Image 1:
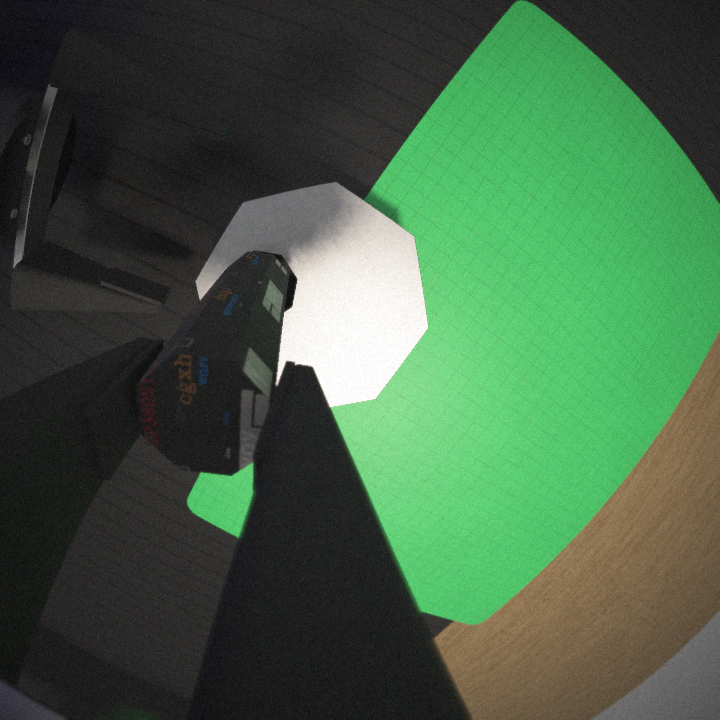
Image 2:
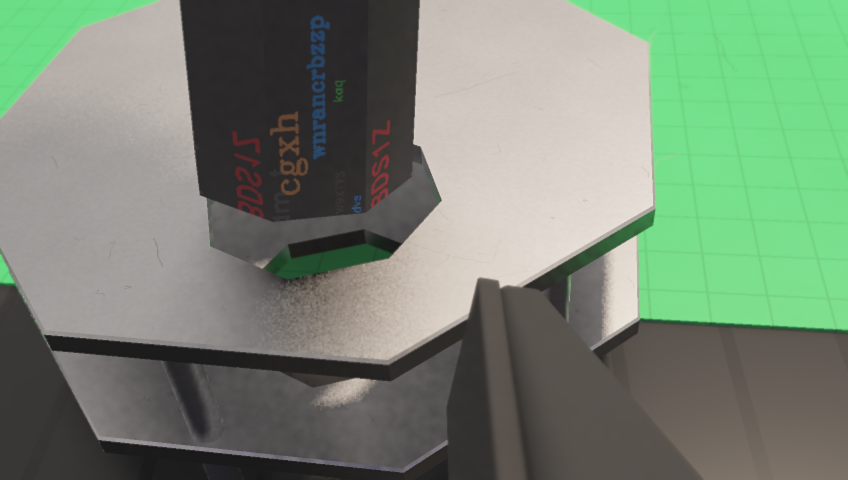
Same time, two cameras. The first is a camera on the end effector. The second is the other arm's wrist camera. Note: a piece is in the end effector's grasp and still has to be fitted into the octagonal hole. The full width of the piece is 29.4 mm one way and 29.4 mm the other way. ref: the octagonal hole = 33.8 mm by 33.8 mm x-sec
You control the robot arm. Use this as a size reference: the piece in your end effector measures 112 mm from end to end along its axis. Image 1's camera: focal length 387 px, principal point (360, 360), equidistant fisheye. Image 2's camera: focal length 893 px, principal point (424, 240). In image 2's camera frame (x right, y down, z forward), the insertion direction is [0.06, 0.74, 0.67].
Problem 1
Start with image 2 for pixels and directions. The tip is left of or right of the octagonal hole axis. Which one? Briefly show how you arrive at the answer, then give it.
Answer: Tip at (302, 165), octagonal hole at (321, 193)
Gap along the axis ≈ 6.6 mm
Pushed straight in, it lands at (309, 201)
Its miss has a component of 13.2 px left
Scale that way ≈ 6.75 px/mm
Offset = 13.2 / 6.75 = 2.0 mm
So: Left
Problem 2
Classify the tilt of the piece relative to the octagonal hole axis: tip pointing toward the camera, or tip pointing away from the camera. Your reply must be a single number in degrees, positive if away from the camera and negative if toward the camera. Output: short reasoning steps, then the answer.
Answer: If it were straight, the piece would be seen about 54° from end-on
It's seen about 62° from end-on
Its back end leans 62 - 54 = 8° away from the camera, so its tip points toward the camera
So: -8
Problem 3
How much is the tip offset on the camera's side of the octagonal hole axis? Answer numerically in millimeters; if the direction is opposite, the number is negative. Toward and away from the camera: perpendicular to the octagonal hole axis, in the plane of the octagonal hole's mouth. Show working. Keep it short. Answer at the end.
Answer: Image 2: tip at (302, 165), octagonal hole at (321, 193)
Image 1: tip at (256, 283), octagonal hole at (261, 286)
Let g be the gap along the axis, d the offset away from image 2's camera, and s the offset to the right in image 2
s ≈ -2.0 mm
In image 2 it looks 4.4 mm out along the axis: 0.79 g + 0.62 d + 0.01 s = 4.4
In image 1 it looks 1.4 mm out along the axis: 0.23 g - 0.8 d + 0.56 s = 1.4
Solving: g = 6.6 mm, d = -1.3 mm
So: 1.3
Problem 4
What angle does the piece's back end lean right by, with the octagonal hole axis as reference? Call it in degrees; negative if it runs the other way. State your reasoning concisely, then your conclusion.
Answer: Tip at (302, 165)
20 mm back along its center line: (298, 30)
If it were straight, that would be at (278, 41)
The difference has a component of 22.0 px right
At about 7.74 px/mm, that's 22.0 / 7.74 = 2.8 mm
Its back end leans asin(2.8 / 20) = 8° that way, so its tip points left
So: 8
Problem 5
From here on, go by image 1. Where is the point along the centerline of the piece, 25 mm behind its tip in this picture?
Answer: (250, 298)
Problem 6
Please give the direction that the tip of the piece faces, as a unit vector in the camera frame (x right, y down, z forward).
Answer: [-0.14, -0.43, 0.89]
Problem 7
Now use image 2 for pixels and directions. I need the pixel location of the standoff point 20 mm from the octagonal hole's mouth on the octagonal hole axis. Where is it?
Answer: (300, 78)
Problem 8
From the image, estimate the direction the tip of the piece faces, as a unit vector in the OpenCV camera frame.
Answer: [-0.05, 0.84, 0.53]
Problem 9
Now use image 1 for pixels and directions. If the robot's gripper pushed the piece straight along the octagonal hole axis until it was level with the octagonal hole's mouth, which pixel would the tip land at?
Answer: (259, 282)
